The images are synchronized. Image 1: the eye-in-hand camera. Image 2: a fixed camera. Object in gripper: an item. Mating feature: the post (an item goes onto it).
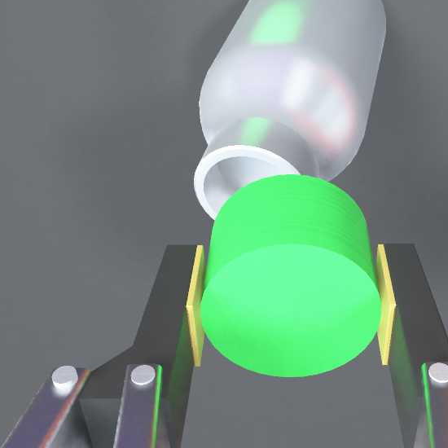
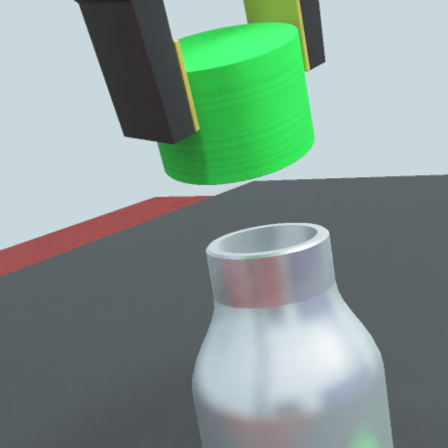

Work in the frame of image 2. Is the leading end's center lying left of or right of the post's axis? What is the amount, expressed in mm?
4.6 mm left
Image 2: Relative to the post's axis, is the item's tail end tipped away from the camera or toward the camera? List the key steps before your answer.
If it were straight, the item would be seen about 83° from end-on
It's seen about 69° from end-on
Its tail end leans 83 - 69 = 14° toward the camera, so its leading end points away from the camera
Answer: Toward
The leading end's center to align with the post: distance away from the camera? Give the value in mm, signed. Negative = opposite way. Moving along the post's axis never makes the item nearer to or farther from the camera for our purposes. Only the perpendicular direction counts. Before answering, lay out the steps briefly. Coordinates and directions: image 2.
Image 2: leading end at (238, 151), post at (266, 238)
Image 1: leading end at (290, 240), post at (251, 196)
Let g be the gap along the axis, d the offset away from image 2's camera, and s the offset to the right in image 2
s ≈ -4.6 mm
In image 2 it looks 26.0 mm out along the axis: 0.97 g + 0.24 d = 26.0
In image 1 it looks 7.8 mm out along the axis: 0.69 g + 0.65 d - 0.31 s = 7.8
Solving: g = 33.1 mm, d = -25.3 mm
Answer: 25.3
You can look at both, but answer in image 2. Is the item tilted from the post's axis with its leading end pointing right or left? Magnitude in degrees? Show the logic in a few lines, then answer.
Leading end at (238, 151)
30 mm back along its center line: (217, 49)
If it were straight, that would be at (222, 45)
The difference has a component of 5.6 px left
At about 3.64 px/mm, that's 5.6 / 3.64 = 1.5 mm
Its tail end leans asin(1.5 / 30) = 3° that way, so its leading end points right
Answer: 3° right
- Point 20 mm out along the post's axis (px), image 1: (235, 236)
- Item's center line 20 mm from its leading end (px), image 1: (290, 287)
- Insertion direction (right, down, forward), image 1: [0.20, -0.69, 0.70]
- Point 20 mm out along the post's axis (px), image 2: (258, 179)
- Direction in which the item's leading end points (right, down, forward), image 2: [0.20, 0.87, 0.46]
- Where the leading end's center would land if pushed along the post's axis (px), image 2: (255, 260)
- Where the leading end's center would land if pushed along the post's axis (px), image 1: (311, 170)
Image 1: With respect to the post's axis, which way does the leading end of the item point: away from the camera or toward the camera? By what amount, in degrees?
11° away
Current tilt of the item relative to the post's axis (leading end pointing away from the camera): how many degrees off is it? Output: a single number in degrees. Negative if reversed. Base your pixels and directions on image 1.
11
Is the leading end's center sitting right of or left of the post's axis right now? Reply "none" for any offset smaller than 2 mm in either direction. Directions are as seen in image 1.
Right
